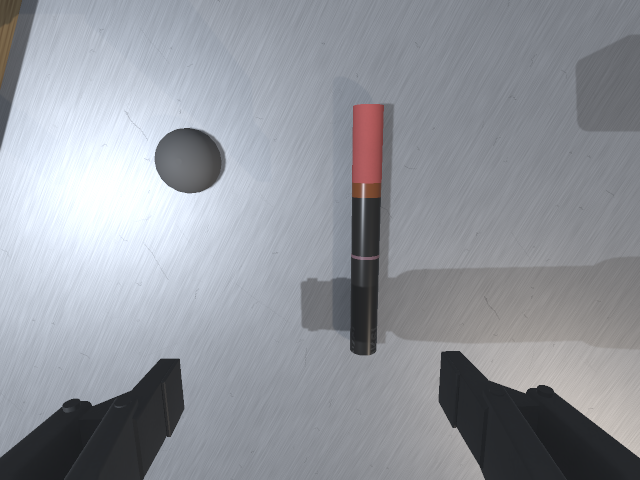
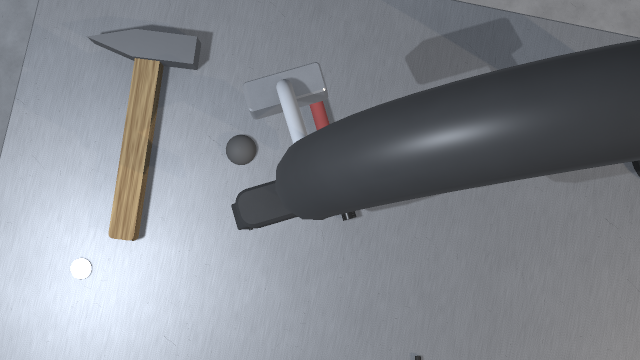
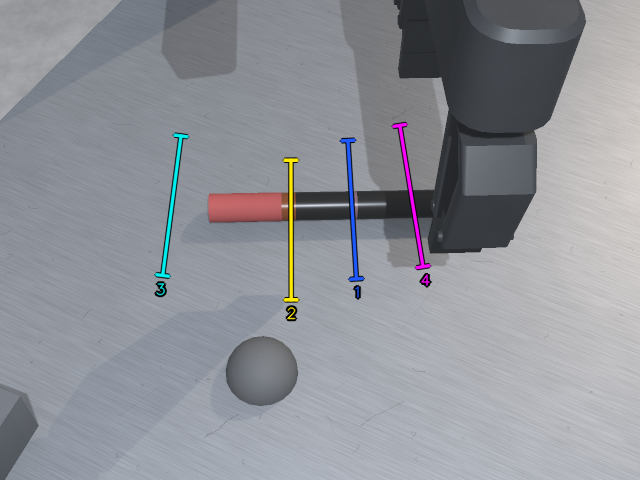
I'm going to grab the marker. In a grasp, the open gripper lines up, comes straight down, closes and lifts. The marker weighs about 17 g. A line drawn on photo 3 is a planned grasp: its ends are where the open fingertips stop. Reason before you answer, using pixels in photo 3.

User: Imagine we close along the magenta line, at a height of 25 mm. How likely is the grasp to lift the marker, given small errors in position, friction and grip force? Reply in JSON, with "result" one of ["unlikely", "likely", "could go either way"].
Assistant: Open fingertips: (399, 125) and (423, 266)
Way in: clear.
Between the pads: nothing. They close 8 mm short of it.
Answer: {"result": "unlikely"}
